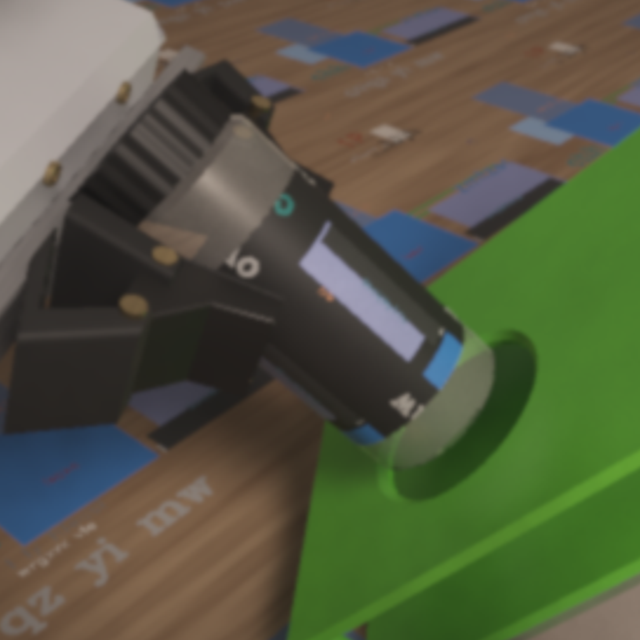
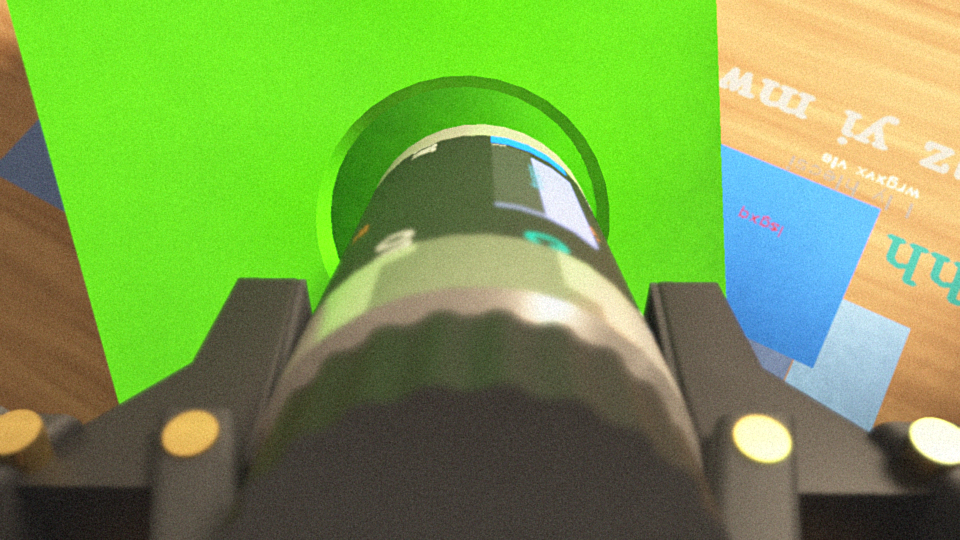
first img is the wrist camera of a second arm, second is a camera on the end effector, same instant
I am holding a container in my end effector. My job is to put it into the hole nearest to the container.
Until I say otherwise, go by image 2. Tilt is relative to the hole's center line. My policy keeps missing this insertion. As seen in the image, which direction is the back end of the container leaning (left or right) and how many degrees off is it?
Left, 2 degrees
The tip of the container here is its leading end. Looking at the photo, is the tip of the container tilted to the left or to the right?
To the right.
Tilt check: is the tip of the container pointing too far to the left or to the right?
right
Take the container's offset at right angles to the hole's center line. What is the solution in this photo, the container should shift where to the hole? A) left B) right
A
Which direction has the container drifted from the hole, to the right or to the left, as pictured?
It has drifted to the right.
